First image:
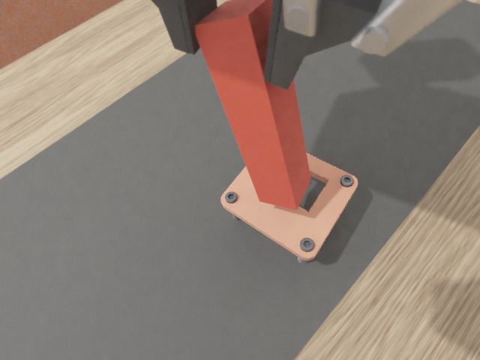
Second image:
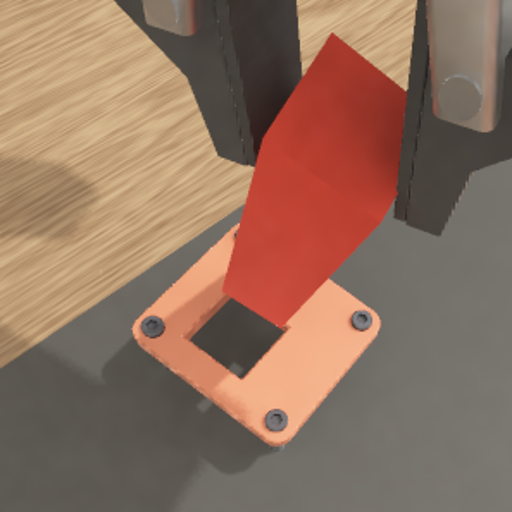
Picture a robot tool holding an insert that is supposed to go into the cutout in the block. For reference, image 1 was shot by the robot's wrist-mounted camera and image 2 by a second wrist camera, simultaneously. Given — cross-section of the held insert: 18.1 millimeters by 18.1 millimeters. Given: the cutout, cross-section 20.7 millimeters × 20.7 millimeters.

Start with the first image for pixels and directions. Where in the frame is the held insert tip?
[285, 190]
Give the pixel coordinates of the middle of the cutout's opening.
[300, 185]
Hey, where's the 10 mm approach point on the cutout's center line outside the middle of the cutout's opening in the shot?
[302, 175]
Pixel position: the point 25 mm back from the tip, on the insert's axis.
[274, 149]
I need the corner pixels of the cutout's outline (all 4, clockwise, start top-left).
[293, 161], [328, 179], [308, 211], [272, 190]
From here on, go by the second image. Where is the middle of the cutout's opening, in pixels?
[236, 331]
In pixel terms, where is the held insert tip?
[268, 282]
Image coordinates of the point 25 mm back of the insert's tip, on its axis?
[285, 252]
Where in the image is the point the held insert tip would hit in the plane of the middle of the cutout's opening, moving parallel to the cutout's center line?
[269, 304]
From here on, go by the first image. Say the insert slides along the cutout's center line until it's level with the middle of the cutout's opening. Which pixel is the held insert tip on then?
[284, 202]
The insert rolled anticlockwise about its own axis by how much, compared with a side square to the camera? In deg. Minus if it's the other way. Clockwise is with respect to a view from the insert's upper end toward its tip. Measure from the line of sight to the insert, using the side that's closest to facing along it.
-34
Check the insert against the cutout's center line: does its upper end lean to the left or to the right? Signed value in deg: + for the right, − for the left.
-13
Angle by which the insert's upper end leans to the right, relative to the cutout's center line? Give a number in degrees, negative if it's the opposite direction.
-13
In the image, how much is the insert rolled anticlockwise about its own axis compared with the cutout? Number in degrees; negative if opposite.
10
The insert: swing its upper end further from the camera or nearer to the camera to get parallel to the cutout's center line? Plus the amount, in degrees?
13° nearer
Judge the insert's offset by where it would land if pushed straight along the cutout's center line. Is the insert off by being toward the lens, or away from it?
Toward the lens, 10.6 mm.
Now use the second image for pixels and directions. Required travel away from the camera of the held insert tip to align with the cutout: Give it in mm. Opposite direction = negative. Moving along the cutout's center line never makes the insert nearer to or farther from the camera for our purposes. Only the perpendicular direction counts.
-7.9
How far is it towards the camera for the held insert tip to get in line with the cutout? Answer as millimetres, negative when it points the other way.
7.9
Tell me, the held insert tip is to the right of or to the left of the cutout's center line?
right
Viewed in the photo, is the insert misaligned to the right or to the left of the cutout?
Right
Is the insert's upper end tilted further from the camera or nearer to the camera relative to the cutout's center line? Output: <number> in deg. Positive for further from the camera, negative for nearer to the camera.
-17
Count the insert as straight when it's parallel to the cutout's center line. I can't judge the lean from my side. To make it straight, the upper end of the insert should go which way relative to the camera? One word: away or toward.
away
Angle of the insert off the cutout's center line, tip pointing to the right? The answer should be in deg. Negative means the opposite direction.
-8
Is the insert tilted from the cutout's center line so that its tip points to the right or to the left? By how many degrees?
8° left
